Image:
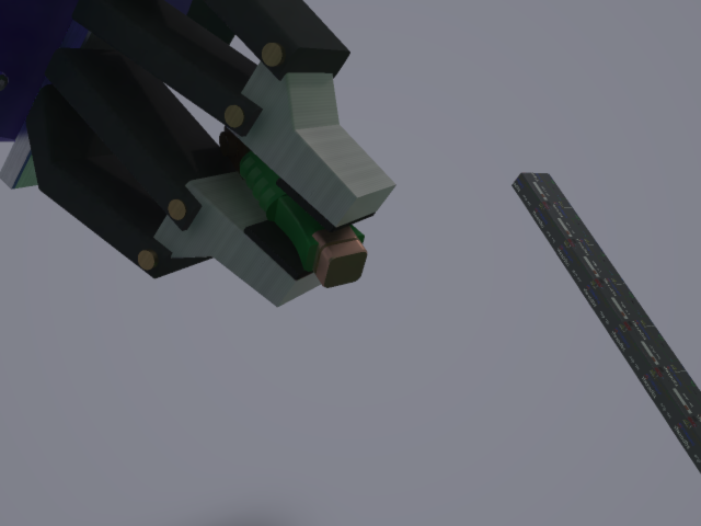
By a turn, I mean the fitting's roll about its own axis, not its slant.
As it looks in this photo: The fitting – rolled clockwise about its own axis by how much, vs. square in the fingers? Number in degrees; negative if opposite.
-25.5
